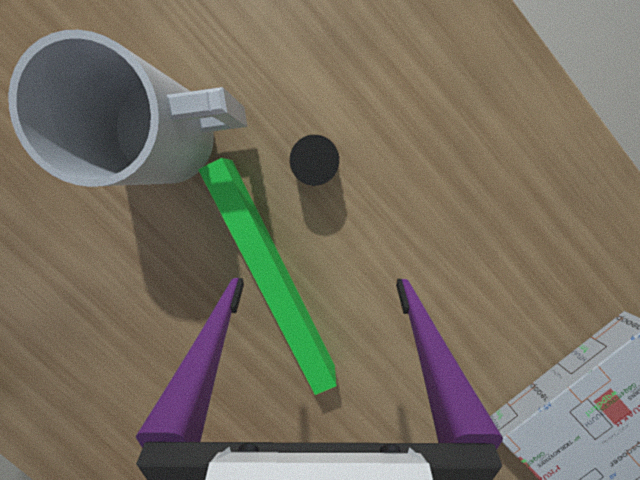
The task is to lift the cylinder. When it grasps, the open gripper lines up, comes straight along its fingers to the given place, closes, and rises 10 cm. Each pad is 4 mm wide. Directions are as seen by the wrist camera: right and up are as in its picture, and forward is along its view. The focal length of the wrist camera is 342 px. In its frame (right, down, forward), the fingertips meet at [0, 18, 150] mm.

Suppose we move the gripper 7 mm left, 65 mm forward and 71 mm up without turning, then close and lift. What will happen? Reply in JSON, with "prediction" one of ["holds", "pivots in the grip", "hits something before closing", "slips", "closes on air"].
{"prediction": "holds"}

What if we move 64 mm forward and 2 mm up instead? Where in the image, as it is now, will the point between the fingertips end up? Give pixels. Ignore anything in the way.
[320, 266]

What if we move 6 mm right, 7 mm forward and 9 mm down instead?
[333, 298]

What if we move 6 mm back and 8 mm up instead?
[320, 264]

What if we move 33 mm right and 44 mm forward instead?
[378, 272]

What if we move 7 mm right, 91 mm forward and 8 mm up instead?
[330, 253]

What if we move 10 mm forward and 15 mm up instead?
[319, 246]

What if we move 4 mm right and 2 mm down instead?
[329, 286]
